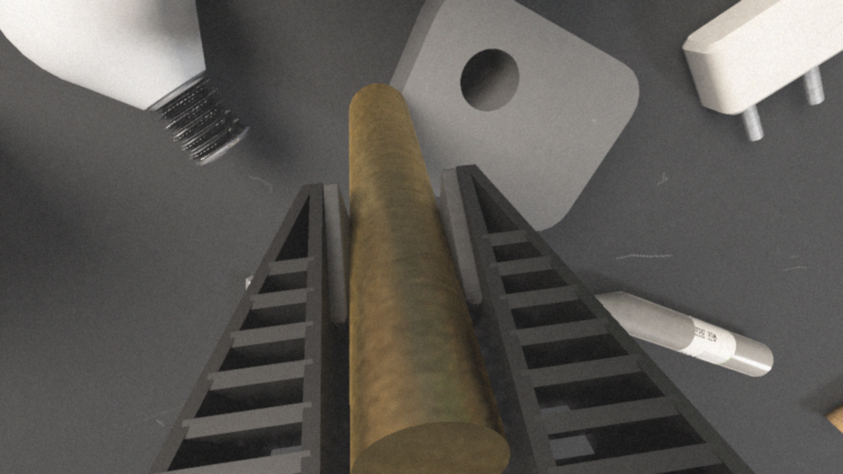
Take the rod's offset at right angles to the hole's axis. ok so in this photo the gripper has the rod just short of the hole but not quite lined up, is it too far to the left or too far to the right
too far to the left
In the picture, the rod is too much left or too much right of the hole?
Too much left
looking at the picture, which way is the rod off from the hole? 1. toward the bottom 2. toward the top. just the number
1
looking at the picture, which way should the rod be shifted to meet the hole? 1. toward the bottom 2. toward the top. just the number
2
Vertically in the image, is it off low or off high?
Low
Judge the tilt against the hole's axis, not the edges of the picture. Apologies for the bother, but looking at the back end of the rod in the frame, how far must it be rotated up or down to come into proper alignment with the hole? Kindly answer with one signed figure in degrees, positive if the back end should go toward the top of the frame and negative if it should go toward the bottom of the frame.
+6.5°
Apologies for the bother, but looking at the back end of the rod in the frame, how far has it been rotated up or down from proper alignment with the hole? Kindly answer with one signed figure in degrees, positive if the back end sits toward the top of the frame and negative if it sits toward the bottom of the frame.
-6.5°
